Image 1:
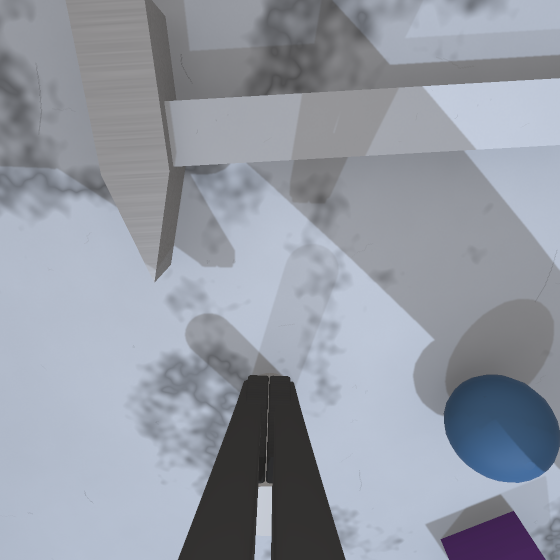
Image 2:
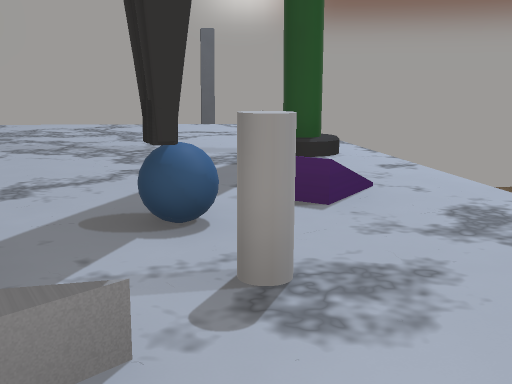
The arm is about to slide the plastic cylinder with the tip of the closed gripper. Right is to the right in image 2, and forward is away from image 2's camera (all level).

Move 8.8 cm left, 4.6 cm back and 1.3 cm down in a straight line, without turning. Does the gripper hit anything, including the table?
No
